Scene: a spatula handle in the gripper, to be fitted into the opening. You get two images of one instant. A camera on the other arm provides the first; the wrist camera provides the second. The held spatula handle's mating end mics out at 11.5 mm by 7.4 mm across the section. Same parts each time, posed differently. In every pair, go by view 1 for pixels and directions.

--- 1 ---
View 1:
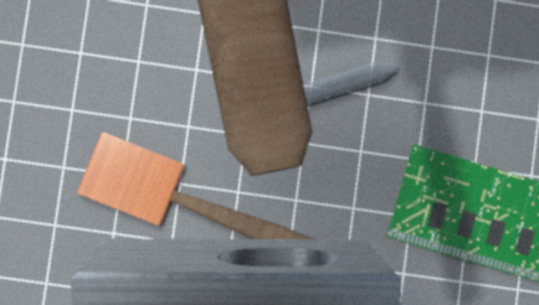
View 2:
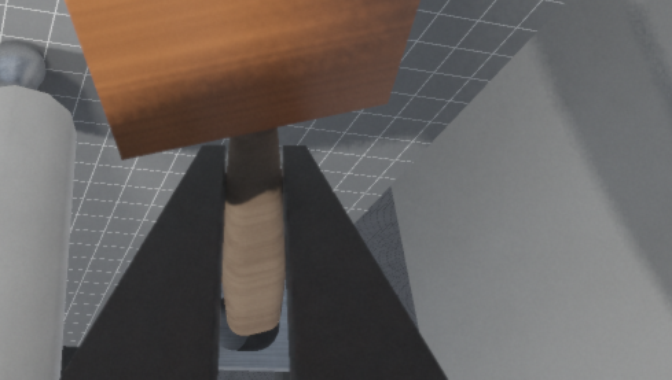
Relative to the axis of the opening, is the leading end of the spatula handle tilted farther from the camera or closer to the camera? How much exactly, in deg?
closer, 9°
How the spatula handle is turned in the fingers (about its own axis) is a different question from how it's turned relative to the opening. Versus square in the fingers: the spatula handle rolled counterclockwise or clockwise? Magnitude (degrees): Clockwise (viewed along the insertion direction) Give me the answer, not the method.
counterclockwise, 13°
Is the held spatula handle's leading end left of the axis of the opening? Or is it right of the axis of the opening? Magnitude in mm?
0 mm
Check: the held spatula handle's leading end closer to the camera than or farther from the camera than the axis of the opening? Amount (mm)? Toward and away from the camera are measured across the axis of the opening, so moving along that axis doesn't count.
0 mm
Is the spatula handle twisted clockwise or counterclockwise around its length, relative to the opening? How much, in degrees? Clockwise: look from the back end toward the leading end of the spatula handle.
counterclockwise, 13°

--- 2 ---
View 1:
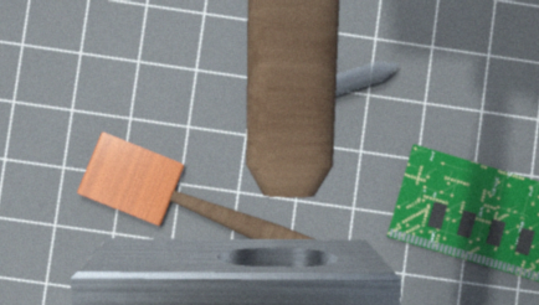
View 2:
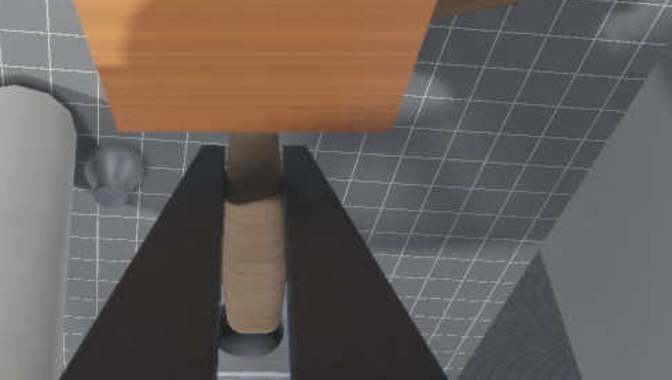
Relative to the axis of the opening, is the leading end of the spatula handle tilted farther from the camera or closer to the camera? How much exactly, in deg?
0°
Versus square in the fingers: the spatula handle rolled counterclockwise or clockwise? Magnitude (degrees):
0°
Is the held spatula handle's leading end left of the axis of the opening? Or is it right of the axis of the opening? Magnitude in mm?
right, 1 mm
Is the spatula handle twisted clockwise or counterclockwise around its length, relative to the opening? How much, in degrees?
0°

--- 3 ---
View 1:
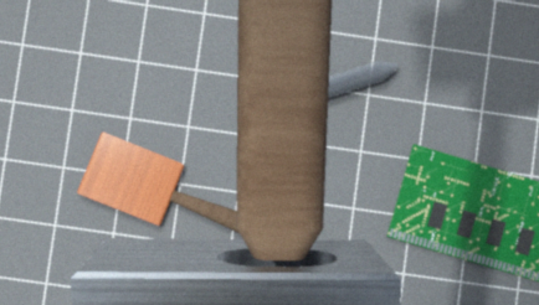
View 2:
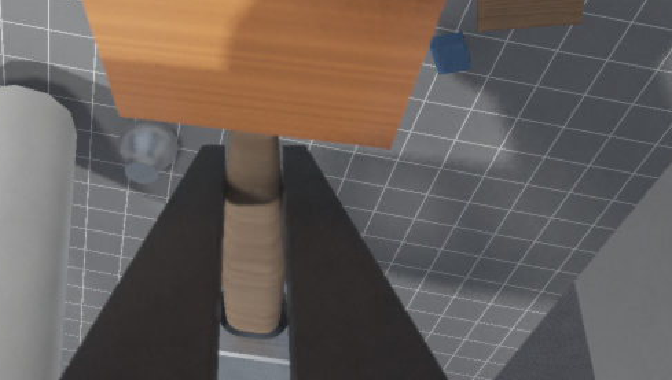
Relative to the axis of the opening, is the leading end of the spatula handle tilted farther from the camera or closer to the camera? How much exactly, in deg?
0°
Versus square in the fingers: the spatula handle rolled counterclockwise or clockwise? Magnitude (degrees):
clockwise, 7°
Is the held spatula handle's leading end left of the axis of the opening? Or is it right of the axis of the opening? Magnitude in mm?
0 mm
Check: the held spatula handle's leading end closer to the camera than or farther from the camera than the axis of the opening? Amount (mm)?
closer, 2 mm
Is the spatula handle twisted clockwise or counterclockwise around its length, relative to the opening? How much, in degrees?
0°

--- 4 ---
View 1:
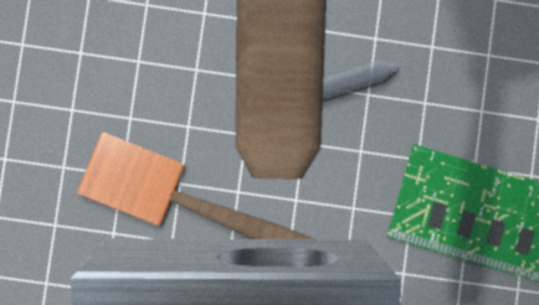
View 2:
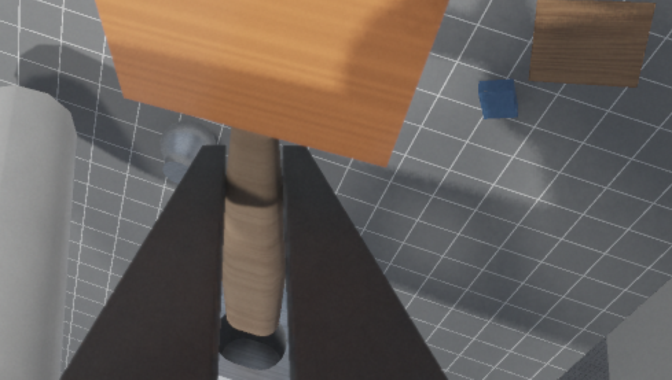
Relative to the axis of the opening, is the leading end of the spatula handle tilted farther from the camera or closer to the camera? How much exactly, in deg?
0°
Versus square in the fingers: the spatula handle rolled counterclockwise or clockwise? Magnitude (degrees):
clockwise, 16°
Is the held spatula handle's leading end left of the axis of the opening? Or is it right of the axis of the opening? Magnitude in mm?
0 mm
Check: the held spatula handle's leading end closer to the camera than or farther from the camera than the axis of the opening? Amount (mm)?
farther, 2 mm
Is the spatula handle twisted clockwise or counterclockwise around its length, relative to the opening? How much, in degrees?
0°
